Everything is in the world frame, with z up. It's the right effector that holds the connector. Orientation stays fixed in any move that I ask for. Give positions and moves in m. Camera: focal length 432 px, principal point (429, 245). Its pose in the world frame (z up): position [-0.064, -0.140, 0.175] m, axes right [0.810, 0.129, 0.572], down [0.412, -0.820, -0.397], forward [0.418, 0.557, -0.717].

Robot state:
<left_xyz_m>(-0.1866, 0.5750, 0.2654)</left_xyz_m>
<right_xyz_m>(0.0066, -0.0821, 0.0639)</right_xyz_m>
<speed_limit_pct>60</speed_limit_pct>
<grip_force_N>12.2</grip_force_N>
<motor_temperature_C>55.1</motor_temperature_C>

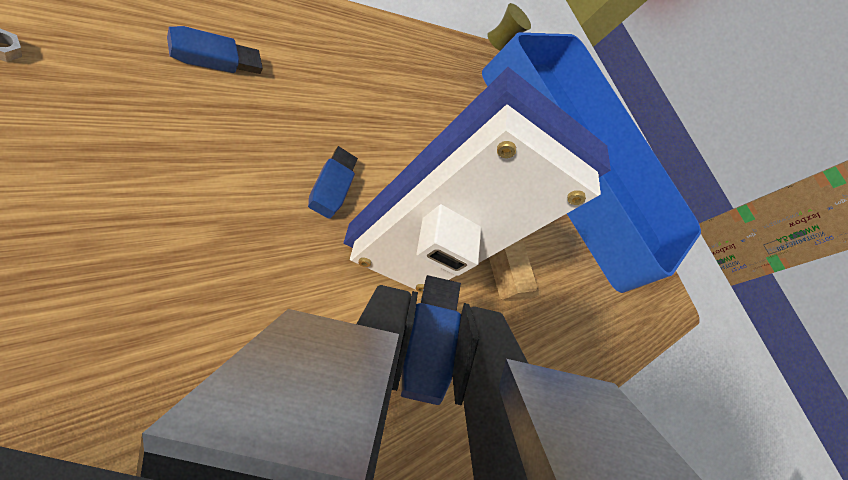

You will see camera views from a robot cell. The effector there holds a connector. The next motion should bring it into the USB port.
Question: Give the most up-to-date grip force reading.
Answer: 12.2 N
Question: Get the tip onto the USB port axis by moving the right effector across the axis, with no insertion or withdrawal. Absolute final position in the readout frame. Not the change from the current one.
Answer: (0.0088, -0.0821, 0.0615)
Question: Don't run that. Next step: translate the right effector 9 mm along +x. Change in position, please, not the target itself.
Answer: (0.0090, 0.0000, 0.0000)
